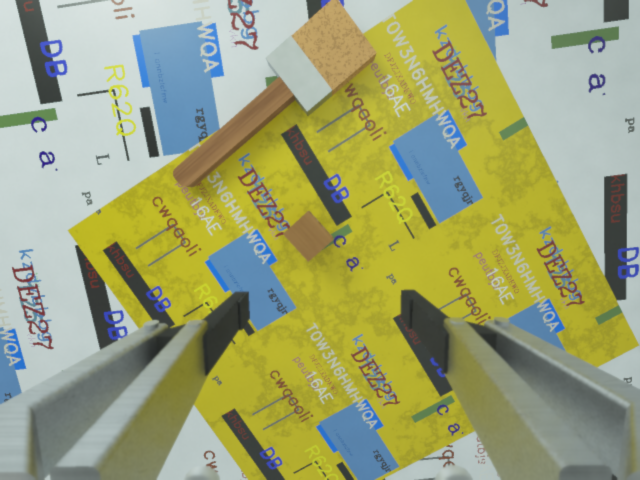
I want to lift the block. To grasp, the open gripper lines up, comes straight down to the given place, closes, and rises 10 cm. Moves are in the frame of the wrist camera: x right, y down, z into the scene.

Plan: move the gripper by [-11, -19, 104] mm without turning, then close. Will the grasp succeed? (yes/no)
no

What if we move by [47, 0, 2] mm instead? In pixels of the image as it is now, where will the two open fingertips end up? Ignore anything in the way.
[341, 304] and [490, 302]

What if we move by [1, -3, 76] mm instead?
[276, 278] and [373, 276]
